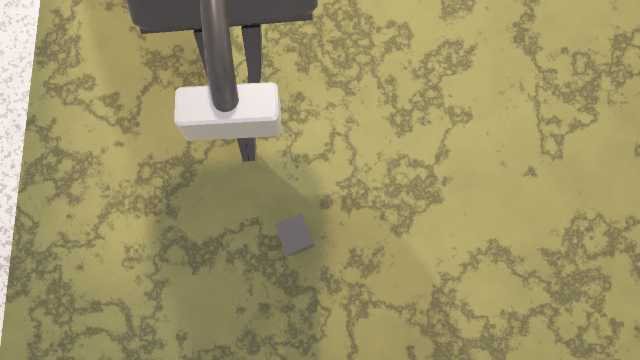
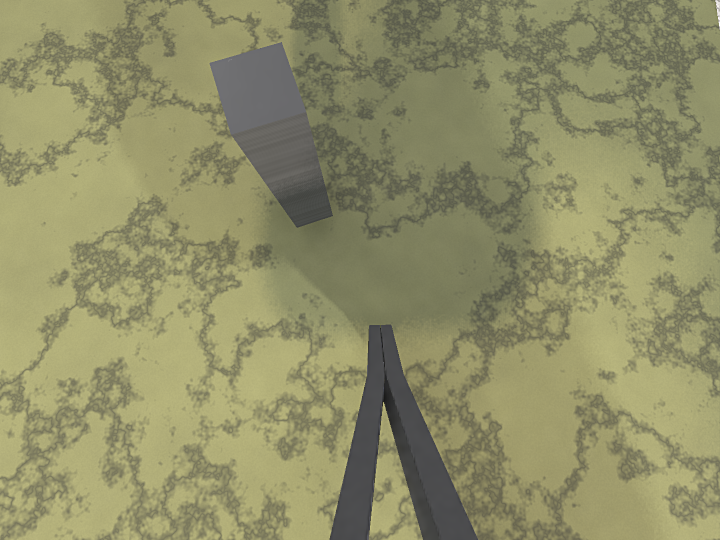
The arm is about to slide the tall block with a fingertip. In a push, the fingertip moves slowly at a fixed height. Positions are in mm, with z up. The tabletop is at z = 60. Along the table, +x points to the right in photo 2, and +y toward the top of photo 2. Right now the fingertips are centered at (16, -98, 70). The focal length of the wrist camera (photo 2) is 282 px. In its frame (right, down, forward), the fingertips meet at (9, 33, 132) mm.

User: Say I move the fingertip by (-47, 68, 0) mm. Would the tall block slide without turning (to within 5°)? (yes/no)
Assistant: no

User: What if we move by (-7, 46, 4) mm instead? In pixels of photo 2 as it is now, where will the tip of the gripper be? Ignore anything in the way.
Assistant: (364, 243)

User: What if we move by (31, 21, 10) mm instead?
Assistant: (449, 293)
